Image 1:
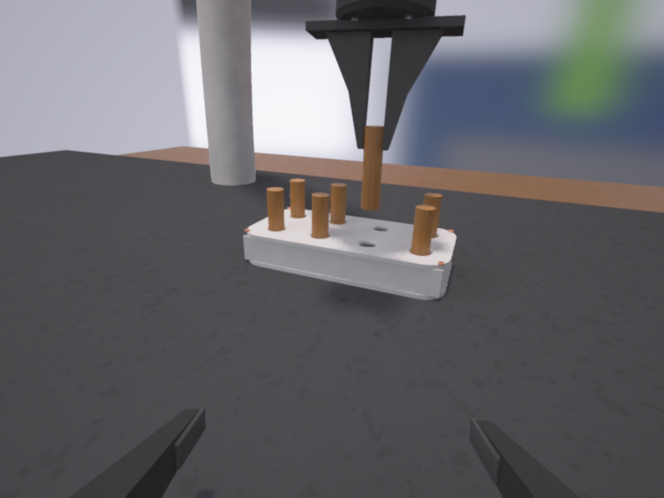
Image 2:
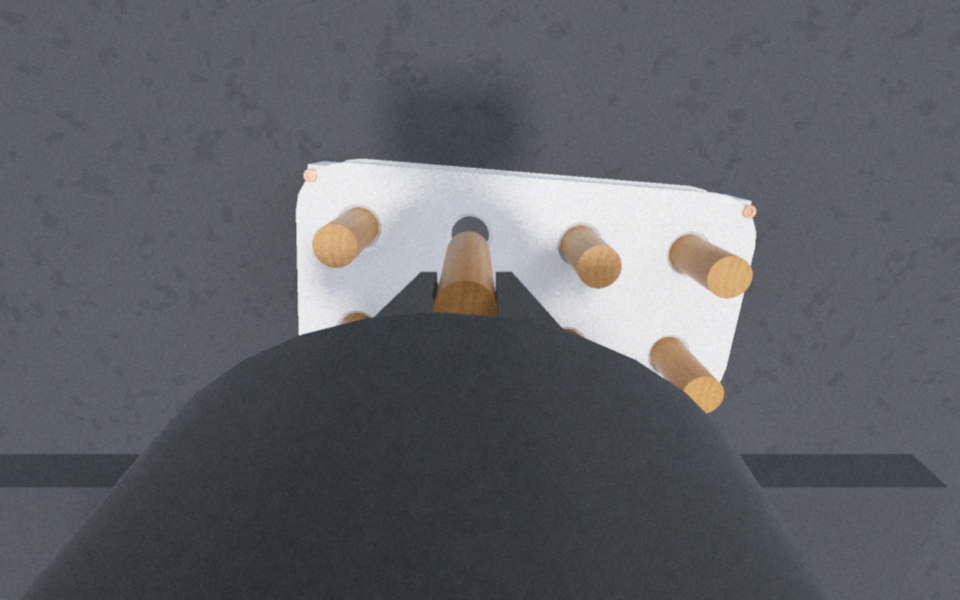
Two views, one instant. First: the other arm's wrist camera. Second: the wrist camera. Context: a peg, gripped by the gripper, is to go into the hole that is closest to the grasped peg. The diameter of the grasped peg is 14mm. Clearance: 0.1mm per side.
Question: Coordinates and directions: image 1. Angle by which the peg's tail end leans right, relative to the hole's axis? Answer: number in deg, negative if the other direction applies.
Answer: -1

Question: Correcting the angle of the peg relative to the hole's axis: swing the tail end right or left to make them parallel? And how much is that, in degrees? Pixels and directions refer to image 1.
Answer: 1° right
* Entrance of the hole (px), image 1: x=367, y=243
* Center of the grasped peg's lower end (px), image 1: x=370, y=207
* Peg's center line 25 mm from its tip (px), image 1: x=371, y=174
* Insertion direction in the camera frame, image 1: [-0.02, 0.92, 0.39]
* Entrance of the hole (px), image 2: x=469, y=235
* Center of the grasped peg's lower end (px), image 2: x=468, y=253
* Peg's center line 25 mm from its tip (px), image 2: x=467, y=272
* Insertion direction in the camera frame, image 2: [0.00, -0.30, 0.95]
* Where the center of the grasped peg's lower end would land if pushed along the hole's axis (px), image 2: x=469, y=235
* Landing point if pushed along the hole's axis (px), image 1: x=367, y=243
